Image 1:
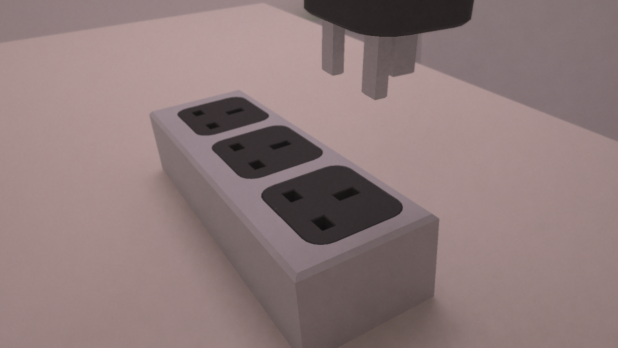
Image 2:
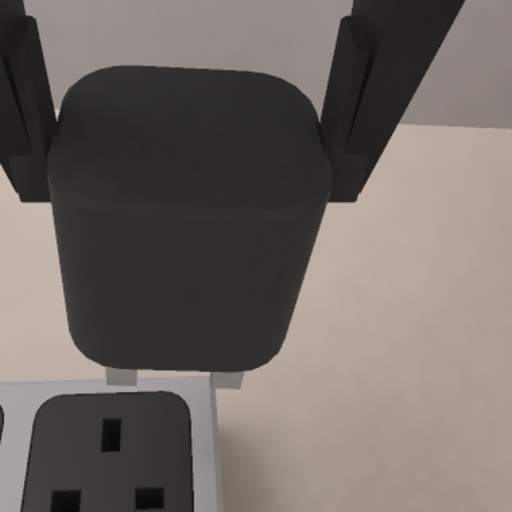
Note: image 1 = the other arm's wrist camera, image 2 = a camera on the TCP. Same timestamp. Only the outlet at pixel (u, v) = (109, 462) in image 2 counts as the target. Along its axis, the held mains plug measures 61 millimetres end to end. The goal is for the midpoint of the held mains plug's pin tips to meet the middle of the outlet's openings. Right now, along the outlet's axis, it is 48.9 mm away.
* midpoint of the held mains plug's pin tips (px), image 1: (379, 77)
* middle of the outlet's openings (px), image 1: (329, 200)
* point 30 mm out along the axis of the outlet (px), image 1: (324, 124)
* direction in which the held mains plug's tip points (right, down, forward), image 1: [0.00, 0.86, 0.51]
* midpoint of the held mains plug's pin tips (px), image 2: (174, 341)
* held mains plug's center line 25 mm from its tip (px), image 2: (180, 271)
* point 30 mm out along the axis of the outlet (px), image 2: (98, 416)
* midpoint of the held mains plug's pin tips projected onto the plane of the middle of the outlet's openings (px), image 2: (177, 428)
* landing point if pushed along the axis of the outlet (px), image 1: (379, 215)

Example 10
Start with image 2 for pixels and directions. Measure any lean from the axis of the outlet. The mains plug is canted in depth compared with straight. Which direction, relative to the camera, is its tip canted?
Toward the camera

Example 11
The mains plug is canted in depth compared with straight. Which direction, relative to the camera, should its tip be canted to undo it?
Away from the camera

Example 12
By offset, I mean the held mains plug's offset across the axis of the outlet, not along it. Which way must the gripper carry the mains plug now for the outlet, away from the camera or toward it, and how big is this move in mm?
Toward the camera, 5.6 mm.

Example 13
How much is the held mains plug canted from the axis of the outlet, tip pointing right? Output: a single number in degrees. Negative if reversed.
-3.8

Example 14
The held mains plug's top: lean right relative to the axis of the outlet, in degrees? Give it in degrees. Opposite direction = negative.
+3.8

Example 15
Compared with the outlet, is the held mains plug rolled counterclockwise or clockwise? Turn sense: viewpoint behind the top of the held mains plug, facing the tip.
clockwise

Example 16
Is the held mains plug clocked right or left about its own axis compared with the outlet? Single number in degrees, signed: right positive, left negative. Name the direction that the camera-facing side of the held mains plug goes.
-2.0

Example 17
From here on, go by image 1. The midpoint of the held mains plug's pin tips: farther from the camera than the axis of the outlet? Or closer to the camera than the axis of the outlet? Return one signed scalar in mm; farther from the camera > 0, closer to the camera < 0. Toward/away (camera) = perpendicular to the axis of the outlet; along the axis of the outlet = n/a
-10.7

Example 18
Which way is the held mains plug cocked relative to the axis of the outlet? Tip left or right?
left

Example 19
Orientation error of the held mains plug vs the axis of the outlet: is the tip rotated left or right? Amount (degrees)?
4.0° left

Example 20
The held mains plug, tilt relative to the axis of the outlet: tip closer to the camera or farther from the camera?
farther
